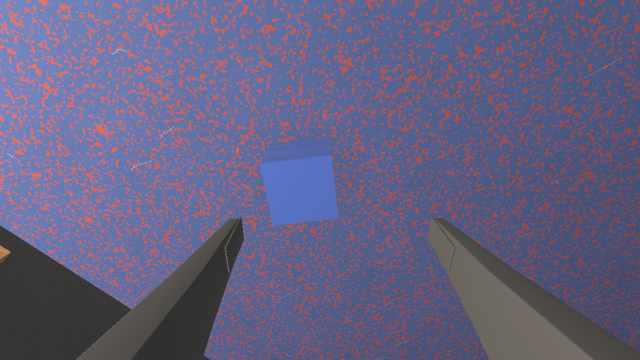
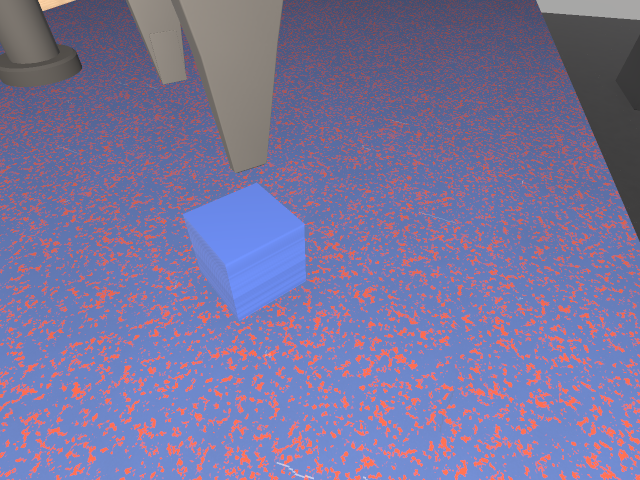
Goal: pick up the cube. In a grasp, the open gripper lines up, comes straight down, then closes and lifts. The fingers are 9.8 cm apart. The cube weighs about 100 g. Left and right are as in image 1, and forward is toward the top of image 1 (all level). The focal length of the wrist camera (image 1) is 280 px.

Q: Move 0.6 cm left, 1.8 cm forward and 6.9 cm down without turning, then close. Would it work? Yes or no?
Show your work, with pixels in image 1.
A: Open fingertips: [255, 155] and [390, 155]
Their height above the table: 3.1 cm
Way in: clear.
The fingers overlap it by 1.8 cm from their tips.
Width at the pads: 4.8 cm
Once gripped, the pads press on it head-on.
Weight: about 100 g
Center of mass: [302, 179], 2.2 cm horizontally from the middle of where it's gripped
The pads can hold that.
Answer: Yes

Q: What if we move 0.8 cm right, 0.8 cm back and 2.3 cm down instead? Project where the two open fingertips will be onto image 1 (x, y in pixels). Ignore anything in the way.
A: [266, 219] and [426, 218]

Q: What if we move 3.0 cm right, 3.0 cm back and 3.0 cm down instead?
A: [304, 241] and [451, 241]

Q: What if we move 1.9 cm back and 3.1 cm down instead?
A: [257, 228] and [407, 227]

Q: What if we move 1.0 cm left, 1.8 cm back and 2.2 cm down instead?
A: [238, 233] and [395, 233]
